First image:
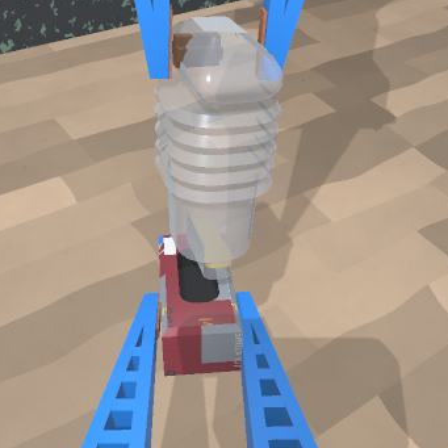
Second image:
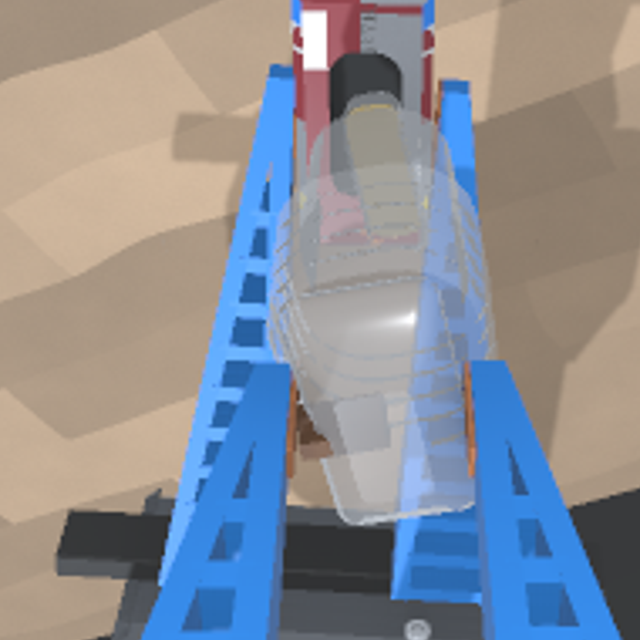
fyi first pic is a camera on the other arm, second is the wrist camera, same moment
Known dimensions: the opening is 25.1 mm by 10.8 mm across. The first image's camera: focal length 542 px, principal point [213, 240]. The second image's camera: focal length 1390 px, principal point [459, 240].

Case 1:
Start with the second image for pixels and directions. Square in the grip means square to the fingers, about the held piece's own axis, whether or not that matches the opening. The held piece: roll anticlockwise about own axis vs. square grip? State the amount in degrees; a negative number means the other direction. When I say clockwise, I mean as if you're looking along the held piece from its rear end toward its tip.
+12
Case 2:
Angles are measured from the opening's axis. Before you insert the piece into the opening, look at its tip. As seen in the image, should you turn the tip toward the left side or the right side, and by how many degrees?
The right side, 2 degrees
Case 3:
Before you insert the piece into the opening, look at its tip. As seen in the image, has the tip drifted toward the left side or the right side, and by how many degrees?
The left side, 2 degrees
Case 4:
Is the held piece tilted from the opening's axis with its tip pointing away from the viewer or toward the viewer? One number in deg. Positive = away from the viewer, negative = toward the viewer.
-1
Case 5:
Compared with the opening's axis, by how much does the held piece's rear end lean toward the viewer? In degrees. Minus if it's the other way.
-1
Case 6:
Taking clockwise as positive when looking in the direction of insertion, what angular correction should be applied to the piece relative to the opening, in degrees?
12°
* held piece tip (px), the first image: [208, 255]
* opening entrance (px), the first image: [197, 273]
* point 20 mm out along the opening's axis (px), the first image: [196, 213]
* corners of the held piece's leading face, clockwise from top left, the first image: [185, 236], [209, 233], [232, 277], [206, 281]
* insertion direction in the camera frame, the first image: [-0.01, 0.82, 0.57]
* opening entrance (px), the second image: [365, 127]
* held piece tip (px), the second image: [384, 154]
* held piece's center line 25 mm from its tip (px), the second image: [385, 256]
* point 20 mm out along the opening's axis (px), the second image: [359, 200]
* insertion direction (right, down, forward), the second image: [-0.01, -0.57, 0.82]
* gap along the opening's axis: 6.5 mm
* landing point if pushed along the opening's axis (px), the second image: [386, 131]
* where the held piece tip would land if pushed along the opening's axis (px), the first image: [208, 274]
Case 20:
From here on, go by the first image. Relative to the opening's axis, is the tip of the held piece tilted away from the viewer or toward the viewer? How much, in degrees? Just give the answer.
1 deg away
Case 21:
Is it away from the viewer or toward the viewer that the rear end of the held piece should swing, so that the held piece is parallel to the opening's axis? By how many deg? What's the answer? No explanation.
1 deg away
